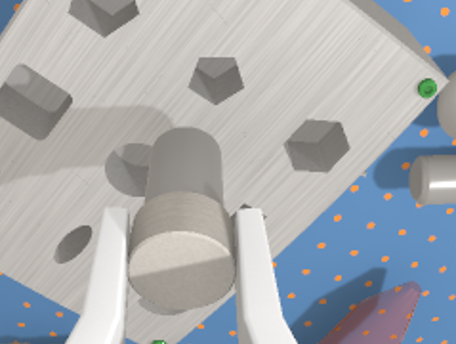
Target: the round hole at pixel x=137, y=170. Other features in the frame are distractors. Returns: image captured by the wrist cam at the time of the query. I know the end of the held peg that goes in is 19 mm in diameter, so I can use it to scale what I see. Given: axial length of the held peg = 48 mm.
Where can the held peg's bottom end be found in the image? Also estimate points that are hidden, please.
(186, 153)

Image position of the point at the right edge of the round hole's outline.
(170, 173)

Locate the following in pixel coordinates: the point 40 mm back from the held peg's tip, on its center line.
(182, 250)

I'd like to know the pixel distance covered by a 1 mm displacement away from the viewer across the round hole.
2.7

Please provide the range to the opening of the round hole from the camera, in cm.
19.1 cm

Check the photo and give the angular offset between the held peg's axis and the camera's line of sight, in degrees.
33°

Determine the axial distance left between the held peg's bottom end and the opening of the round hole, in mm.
11.3 mm

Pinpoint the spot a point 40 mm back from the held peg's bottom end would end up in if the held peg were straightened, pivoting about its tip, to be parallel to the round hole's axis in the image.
(184, 251)

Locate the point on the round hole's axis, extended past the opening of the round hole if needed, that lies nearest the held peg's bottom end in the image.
(134, 193)

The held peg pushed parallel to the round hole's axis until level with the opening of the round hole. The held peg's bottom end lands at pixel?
(186, 131)

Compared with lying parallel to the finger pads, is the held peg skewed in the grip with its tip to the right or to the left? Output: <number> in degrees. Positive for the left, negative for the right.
-1

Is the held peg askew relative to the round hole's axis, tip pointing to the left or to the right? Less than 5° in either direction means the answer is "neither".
neither

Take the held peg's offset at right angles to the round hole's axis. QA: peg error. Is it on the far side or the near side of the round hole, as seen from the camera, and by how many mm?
Near side, 15.1 mm

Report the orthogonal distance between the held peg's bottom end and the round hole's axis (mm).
20.1 mm
